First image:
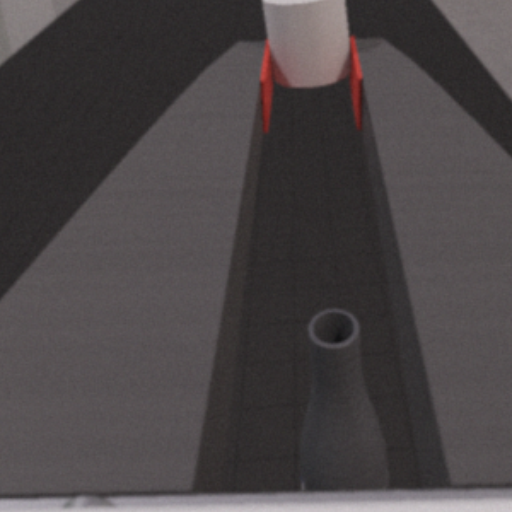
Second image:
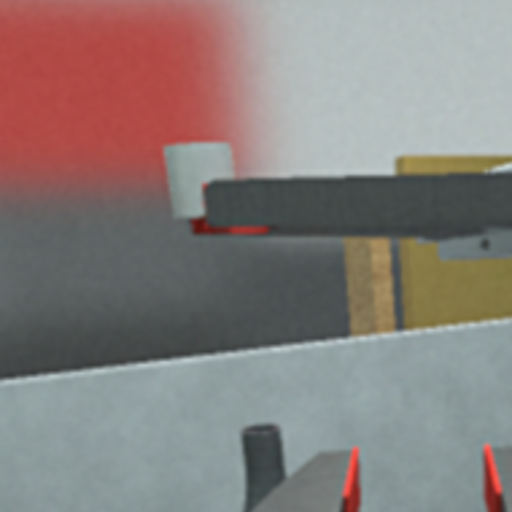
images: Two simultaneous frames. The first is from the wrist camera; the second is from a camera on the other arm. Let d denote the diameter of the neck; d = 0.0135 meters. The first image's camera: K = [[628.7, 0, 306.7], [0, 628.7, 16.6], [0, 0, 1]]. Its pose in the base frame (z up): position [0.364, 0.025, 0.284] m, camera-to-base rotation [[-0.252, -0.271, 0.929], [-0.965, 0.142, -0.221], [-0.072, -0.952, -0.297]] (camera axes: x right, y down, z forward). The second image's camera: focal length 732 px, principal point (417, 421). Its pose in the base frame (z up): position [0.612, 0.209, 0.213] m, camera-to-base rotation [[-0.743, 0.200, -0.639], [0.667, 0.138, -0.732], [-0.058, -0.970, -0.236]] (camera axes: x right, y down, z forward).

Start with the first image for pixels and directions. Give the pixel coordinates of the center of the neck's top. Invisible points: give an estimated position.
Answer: (333, 327)
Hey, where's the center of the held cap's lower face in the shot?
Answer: (313, 73)
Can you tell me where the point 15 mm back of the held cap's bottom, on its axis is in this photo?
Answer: (305, 14)
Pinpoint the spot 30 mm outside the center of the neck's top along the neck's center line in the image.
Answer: (326, 231)
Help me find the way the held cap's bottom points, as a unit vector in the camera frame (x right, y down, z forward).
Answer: [0.12, 0.96, 0.27]
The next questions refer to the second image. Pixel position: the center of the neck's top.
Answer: (260, 428)
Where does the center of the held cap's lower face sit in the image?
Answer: (207, 216)
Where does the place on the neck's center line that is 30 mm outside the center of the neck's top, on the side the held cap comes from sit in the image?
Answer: (250, 339)
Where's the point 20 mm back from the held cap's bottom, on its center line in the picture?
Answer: (197, 147)
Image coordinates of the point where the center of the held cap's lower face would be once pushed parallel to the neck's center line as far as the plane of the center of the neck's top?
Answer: (233, 433)
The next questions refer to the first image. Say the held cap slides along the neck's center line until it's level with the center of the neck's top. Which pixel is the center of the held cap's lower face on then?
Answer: (330, 302)
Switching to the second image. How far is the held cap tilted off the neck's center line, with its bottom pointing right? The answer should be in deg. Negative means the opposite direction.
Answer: +1
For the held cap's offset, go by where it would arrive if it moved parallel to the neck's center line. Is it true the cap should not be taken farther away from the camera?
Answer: No
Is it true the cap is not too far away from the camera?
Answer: Yes
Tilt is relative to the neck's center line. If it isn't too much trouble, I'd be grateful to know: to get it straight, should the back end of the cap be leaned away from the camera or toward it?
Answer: Away
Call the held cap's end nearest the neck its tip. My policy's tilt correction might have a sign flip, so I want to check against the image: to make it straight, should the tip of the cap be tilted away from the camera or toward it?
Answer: The tip should be tilted toward the camera.
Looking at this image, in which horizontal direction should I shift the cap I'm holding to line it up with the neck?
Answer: To the right.
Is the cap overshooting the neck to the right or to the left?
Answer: left
